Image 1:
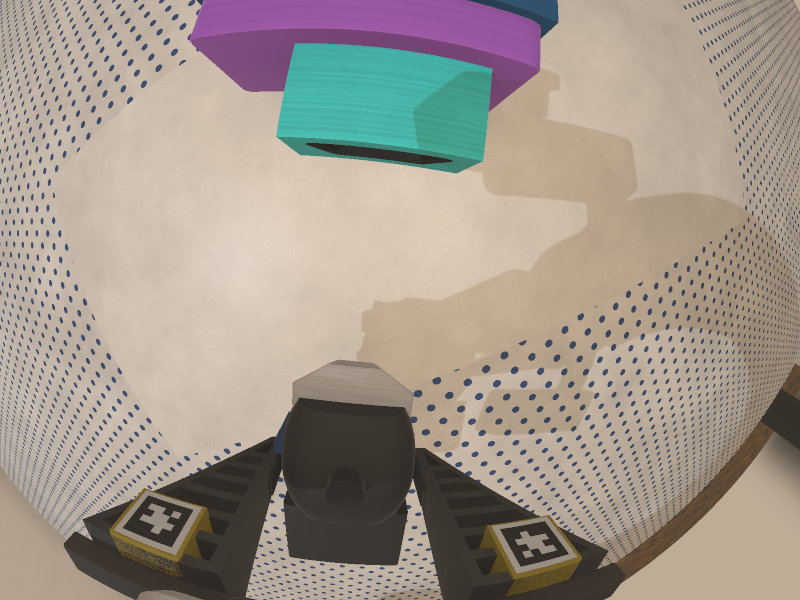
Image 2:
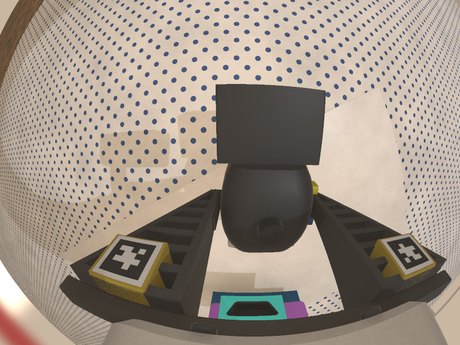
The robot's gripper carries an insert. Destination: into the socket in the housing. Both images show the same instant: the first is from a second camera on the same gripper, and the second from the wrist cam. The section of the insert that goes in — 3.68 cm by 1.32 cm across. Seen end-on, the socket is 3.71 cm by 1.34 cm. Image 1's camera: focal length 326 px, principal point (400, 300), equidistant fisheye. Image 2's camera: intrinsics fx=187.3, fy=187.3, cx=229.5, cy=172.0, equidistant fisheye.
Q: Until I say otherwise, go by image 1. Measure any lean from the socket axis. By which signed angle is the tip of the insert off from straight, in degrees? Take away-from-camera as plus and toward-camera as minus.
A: +9°

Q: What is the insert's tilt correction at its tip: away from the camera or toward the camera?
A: The tip needs 9° toward the camera.

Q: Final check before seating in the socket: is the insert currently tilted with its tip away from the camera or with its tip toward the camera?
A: It is tilted with its tip 9° away from the camera.
